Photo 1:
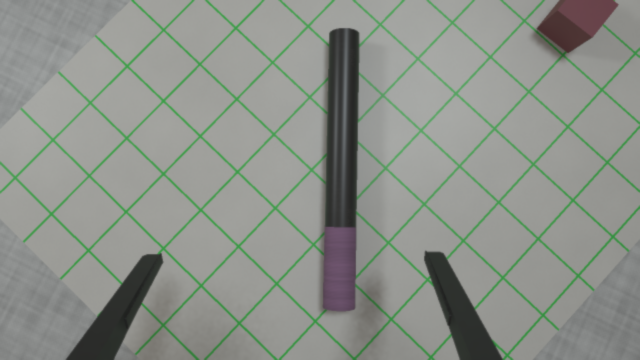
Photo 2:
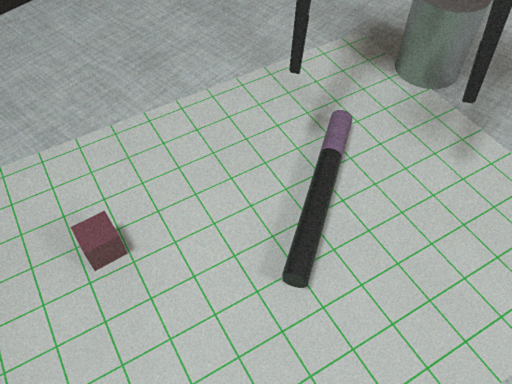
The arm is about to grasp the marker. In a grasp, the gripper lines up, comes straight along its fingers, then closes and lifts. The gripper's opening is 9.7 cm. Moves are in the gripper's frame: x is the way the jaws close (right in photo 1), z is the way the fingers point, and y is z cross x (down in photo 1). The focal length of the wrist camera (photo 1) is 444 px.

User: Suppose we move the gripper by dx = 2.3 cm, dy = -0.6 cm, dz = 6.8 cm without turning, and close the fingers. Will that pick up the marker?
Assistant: Yes.
